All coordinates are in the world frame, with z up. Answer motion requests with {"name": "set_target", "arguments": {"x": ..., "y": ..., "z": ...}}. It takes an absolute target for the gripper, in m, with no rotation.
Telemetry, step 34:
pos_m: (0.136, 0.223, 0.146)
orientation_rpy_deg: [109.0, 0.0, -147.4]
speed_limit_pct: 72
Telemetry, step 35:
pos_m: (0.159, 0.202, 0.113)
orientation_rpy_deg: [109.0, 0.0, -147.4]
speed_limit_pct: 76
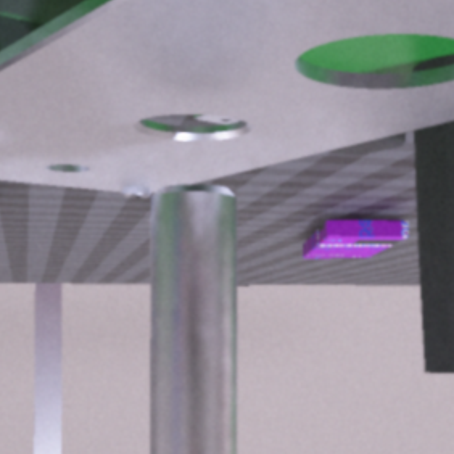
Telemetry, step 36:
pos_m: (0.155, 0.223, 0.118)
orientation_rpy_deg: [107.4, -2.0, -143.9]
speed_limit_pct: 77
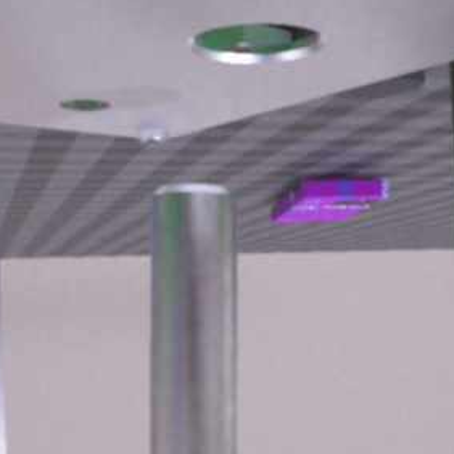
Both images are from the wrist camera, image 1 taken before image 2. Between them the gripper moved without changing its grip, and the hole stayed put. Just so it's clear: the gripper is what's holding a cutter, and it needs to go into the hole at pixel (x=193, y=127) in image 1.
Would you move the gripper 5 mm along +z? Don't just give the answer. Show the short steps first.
Now at (0.155, 0.223, 0.118)
Move by (0.000, 0.000, 0.005)
x: 0.155 + 0.000 = 0.155
y: 0.223 + 0.000 = 0.223
z: 0.118 + 0.005 = 0.123
So: {"name": "set_target", "arguments": {"x": 0.155, "y": 0.223, "z": 0.123}}

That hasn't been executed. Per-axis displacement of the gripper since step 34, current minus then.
(0.019, 0.000, -0.028)

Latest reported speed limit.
77%

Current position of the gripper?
(0.155, 0.223, 0.118)
